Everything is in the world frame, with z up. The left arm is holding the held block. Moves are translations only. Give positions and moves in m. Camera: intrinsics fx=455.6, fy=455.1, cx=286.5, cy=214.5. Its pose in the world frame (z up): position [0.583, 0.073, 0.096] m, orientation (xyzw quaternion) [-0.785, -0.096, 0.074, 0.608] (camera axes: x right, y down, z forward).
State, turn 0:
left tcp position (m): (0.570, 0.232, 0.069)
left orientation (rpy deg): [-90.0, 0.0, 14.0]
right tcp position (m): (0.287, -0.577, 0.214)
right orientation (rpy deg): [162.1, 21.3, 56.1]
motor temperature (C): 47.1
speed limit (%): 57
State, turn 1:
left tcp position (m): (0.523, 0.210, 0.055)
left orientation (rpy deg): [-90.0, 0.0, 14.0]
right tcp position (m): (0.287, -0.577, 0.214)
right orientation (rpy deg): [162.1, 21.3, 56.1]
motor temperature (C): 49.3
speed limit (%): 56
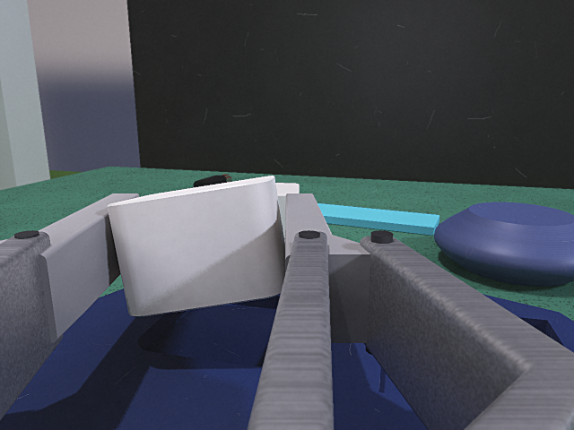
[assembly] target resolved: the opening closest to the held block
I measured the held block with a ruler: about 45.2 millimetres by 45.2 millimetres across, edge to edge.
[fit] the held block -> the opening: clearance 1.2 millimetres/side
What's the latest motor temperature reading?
49.3 C
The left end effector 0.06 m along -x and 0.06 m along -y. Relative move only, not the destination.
(-0.060, -0.060, 0.000)
